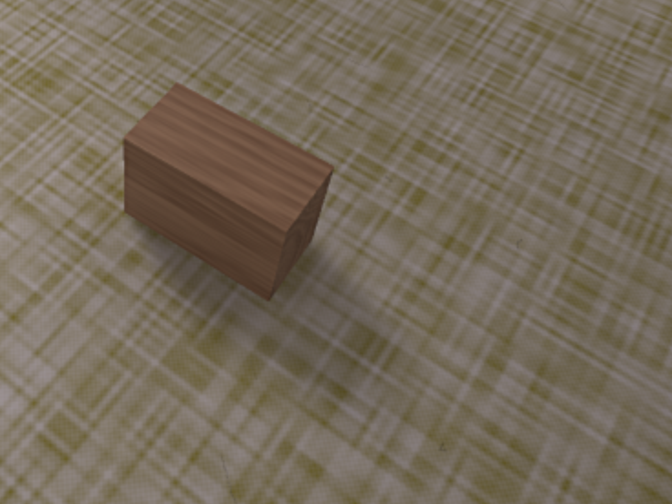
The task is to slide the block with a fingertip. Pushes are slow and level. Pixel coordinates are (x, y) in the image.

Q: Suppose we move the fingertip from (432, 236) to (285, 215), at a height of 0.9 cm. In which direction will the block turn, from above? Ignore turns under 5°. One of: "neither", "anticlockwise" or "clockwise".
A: neither
